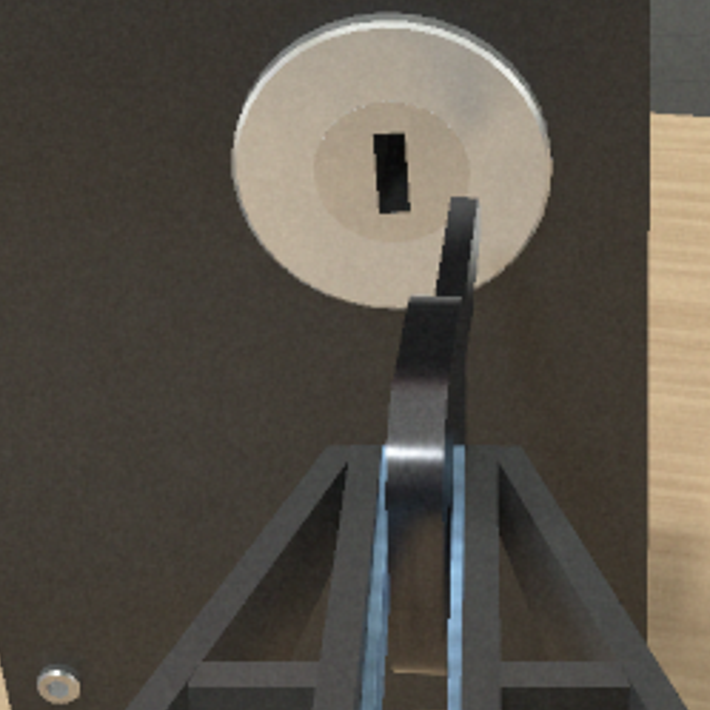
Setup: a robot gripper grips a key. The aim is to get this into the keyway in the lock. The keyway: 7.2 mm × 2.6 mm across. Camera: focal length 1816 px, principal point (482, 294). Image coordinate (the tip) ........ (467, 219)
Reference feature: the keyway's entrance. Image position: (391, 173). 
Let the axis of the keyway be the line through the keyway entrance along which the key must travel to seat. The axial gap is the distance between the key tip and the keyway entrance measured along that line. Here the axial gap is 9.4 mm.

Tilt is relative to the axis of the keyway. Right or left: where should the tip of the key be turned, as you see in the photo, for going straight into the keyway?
left
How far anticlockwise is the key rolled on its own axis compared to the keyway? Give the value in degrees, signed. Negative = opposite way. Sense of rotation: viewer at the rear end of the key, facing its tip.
-2
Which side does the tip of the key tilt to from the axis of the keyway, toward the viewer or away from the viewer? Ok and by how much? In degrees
Away, 1°
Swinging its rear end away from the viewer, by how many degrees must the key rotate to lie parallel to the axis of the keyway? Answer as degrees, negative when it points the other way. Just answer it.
1
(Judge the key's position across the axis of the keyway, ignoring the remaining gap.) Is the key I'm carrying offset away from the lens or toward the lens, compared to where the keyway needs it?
It's offset toward the lens.
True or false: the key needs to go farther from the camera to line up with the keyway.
True
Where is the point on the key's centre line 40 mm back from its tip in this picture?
(422, 528)
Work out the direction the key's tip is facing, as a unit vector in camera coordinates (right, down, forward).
[0.06, -0.47, 0.88]
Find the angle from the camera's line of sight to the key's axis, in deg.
26°
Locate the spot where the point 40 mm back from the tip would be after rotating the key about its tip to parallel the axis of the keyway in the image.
(461, 544)
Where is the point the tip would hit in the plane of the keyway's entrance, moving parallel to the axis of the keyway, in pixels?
(468, 166)
